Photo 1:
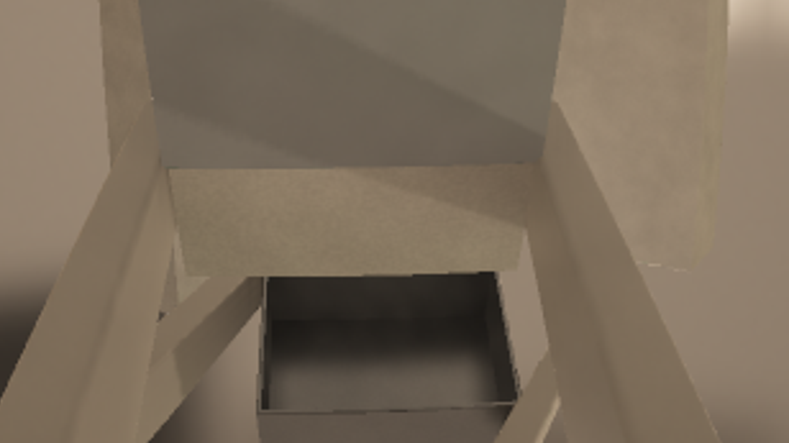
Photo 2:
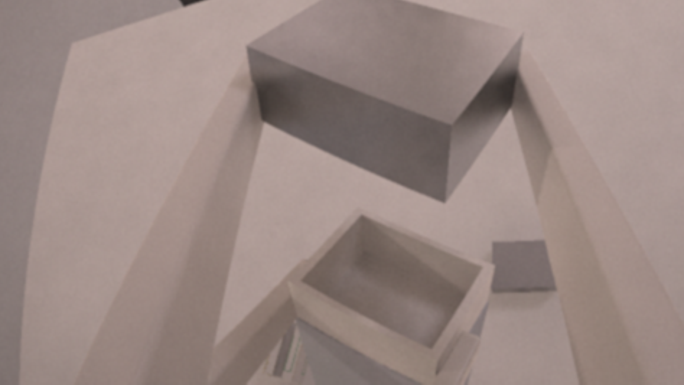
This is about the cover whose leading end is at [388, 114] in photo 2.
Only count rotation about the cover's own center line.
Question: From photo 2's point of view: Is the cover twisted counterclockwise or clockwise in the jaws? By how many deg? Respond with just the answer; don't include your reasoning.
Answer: clockwise, 31.9 deg
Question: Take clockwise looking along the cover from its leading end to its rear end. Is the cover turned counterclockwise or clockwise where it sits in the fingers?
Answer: counterclockwise
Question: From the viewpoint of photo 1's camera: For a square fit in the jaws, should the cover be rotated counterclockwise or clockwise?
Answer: clockwise
